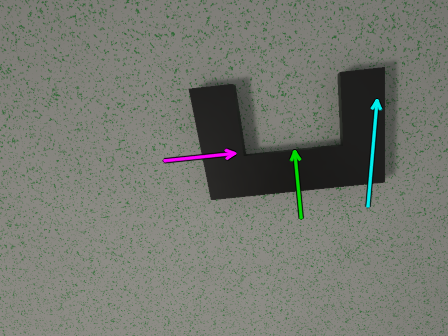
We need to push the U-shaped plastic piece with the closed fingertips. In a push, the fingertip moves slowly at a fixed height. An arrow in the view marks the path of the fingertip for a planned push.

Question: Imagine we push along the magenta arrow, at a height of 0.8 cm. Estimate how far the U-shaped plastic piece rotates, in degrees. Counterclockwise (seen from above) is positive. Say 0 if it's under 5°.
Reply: 0
